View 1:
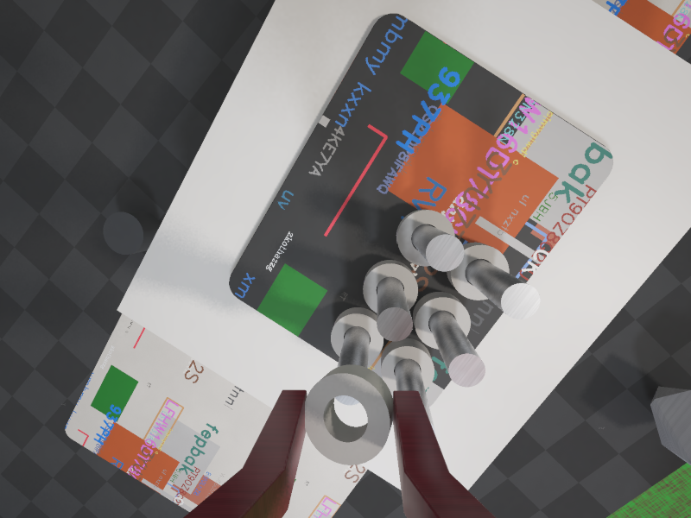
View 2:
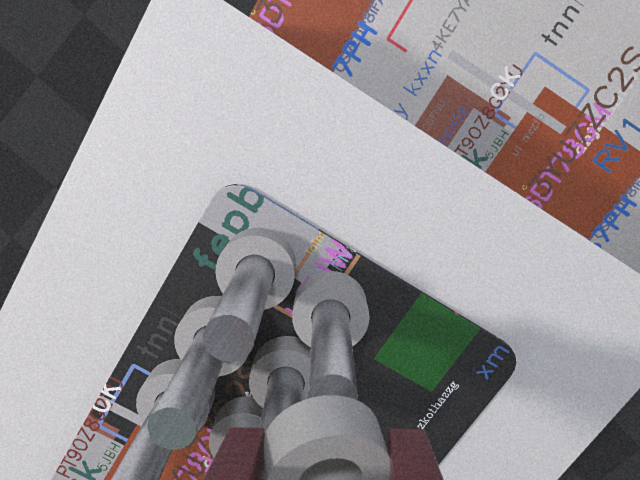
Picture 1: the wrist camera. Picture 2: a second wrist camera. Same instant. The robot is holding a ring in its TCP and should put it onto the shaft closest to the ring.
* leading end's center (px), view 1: (353, 405)
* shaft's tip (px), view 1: (348, 389)
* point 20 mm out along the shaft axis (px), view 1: (342, 427)
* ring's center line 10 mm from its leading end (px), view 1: (345, 418)
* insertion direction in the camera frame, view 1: [0.09, -0.16, 0.98]
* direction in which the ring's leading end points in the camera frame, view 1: [0.25, 0.05, 0.97]
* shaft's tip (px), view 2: (332, 396)
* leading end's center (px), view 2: (321, 438)
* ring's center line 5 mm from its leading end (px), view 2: (325, 458)
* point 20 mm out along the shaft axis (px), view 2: (334, 456)
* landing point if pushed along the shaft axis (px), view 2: (322, 404)
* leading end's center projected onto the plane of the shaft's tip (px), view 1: (356, 384)

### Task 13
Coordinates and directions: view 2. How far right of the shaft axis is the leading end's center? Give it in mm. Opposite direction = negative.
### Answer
-2.5

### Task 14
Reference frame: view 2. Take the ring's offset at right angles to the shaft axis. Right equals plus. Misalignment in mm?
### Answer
-2.5 mm

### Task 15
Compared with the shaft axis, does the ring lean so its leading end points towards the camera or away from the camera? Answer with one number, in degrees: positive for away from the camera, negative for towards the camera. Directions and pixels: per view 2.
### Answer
-12

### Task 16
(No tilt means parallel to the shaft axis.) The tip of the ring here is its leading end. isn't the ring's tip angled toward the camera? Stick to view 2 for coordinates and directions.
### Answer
yes

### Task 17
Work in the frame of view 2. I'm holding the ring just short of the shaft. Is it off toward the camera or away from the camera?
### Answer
It's off away from the camera.

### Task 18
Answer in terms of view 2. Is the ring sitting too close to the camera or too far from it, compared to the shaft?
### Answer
Too far
